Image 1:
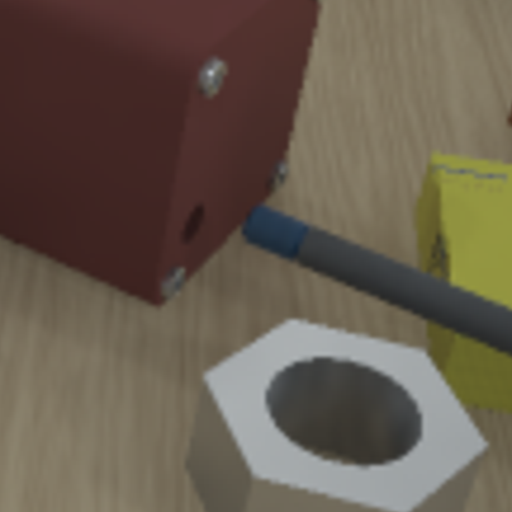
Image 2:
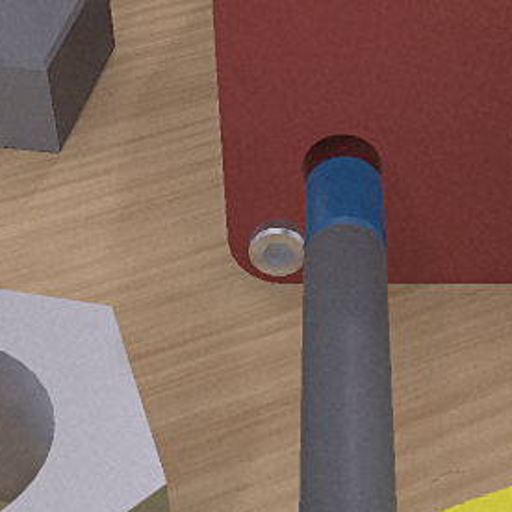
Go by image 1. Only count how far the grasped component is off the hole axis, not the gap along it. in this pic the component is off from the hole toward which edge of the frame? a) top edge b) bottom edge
a
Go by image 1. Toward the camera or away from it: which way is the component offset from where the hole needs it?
Toward
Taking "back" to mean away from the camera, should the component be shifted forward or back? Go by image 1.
back
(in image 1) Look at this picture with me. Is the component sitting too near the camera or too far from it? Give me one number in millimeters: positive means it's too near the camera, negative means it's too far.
+3.1 mm
